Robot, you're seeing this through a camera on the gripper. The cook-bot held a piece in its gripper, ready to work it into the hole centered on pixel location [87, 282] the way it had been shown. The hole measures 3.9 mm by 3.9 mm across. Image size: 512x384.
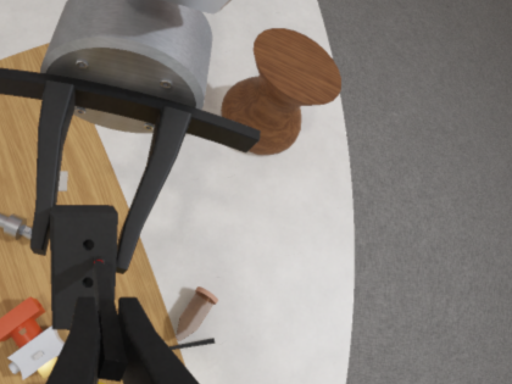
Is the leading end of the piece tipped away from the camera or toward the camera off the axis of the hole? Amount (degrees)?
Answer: Toward, 10°

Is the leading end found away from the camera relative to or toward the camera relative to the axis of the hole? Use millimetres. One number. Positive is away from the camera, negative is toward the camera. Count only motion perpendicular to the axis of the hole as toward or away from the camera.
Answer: -8

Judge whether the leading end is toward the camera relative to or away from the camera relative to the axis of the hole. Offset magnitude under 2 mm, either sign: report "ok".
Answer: Toward
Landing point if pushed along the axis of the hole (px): [98, 259]
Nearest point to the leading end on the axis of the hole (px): [88, 283]
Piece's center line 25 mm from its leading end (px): [103, 297]
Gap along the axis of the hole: 1 mm
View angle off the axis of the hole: 19°
